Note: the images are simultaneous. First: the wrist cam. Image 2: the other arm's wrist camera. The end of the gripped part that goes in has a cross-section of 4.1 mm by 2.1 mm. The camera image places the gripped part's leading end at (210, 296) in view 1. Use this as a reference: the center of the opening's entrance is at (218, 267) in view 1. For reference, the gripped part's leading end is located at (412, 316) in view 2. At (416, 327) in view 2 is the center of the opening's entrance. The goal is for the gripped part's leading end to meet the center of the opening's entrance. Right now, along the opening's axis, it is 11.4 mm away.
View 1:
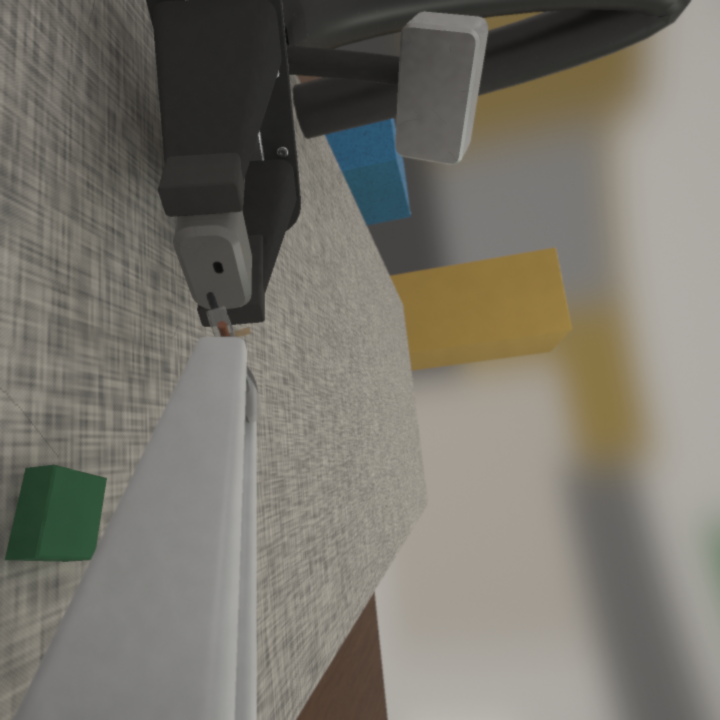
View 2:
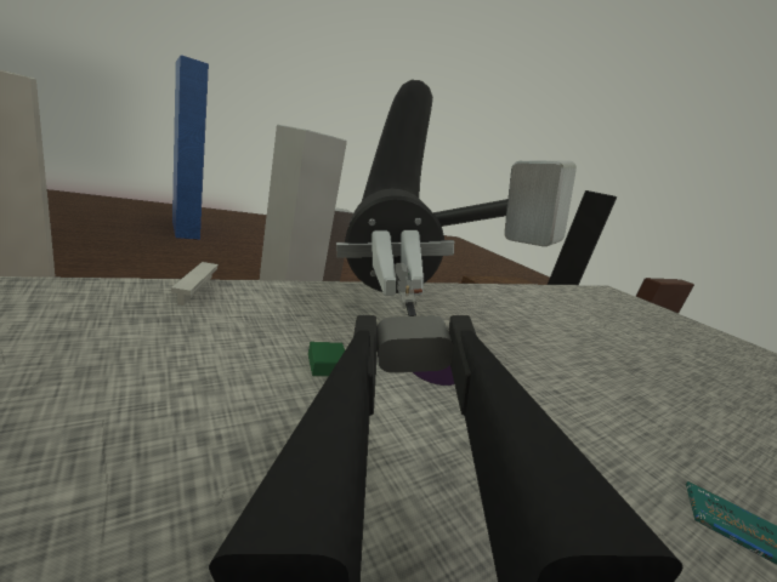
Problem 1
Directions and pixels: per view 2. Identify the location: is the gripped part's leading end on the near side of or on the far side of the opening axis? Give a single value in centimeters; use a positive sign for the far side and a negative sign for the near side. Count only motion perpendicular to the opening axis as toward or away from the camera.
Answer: +0.14

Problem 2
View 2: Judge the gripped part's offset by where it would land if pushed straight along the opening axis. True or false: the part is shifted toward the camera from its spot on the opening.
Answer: False

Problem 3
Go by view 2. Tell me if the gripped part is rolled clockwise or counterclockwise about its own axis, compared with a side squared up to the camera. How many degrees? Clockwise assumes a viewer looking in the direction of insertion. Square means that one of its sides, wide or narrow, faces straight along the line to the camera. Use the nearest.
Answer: Unclear from this view: somewhere between 2 degrees clockwise and 38 degrees counterclockwise. I'd look again from closer, or from another side.

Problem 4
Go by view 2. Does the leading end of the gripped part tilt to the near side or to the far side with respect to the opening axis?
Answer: Far side

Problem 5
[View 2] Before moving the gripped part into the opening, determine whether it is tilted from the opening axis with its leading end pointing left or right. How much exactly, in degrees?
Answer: Right, 1 degree

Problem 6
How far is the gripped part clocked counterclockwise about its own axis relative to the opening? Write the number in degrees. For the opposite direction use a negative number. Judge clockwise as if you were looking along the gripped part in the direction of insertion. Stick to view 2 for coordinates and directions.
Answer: -2
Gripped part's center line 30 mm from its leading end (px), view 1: (242, 385)
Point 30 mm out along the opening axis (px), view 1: (211, 349)
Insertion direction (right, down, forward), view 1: [-0.12, -0.78, 0.62]
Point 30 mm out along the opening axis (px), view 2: (408, 295)
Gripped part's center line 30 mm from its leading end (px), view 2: (402, 276)
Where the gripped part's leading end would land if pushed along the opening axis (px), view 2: (415, 329)
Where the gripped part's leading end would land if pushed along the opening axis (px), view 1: (213, 268)

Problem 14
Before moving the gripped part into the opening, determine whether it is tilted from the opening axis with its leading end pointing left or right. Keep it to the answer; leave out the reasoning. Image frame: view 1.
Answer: Left

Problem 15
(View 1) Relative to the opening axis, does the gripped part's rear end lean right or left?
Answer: Right
